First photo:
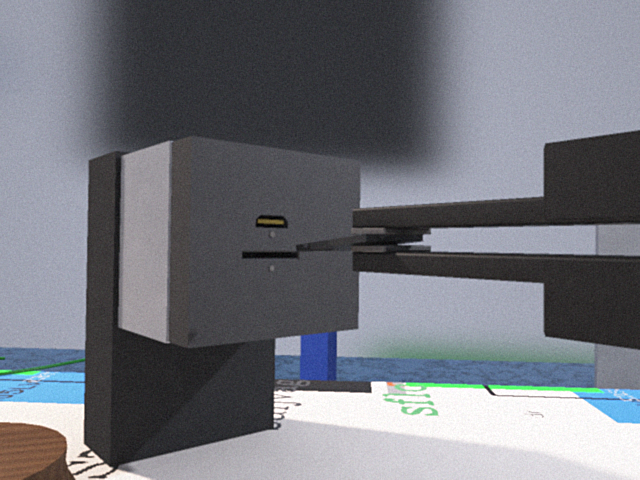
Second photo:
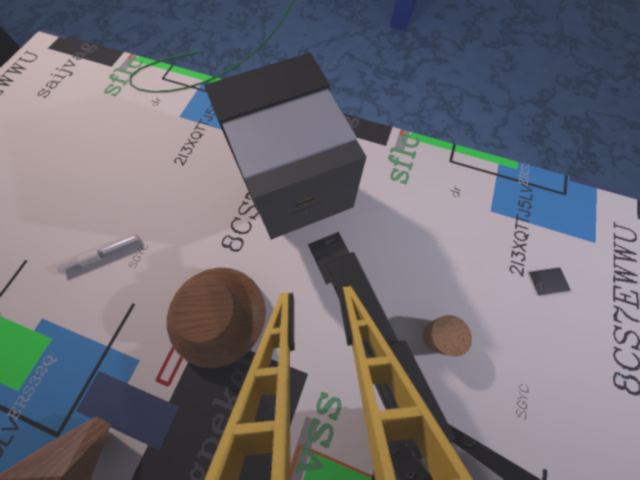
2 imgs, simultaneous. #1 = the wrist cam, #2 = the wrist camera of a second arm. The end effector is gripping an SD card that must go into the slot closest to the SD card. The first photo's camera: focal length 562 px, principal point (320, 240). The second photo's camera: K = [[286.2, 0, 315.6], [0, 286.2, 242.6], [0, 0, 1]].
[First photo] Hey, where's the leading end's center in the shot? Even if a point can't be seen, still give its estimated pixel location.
(324, 247)
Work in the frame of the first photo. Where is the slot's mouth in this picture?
(271, 255)
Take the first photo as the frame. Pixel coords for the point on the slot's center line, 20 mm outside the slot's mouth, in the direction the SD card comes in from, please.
(305, 256)
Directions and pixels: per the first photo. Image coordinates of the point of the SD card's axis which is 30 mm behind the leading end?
(390, 238)
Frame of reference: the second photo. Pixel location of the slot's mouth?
(305, 209)
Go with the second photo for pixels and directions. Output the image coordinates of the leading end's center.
(323, 238)
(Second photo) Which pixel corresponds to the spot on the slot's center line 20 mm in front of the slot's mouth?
(316, 232)
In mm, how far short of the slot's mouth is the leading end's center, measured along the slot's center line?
27.6 mm
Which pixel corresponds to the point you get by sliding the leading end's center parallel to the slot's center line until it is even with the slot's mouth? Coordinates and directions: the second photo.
(308, 206)
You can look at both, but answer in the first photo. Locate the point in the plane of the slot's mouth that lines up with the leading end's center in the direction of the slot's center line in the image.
(276, 247)
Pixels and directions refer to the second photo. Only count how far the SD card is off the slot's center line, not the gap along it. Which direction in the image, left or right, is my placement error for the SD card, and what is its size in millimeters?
Right, 2.7 mm
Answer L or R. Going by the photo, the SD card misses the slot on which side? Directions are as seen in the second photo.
R
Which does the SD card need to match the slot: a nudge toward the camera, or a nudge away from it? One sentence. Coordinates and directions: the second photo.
It needs a nudge away from the camera.
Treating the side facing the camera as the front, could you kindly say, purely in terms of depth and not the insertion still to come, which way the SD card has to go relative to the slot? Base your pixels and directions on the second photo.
Toward the back
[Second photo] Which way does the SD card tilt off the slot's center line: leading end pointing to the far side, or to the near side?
Far side
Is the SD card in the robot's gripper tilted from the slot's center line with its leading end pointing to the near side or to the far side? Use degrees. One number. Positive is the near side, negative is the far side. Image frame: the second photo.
-6
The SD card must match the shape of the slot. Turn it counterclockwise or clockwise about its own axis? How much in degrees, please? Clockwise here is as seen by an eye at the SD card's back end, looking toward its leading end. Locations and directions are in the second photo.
Clockwise, 1 degree
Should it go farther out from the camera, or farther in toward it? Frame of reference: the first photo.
Farther in toward the camera, 2.2 mm.
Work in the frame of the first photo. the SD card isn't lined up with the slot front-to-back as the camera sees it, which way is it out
back, away from the camera
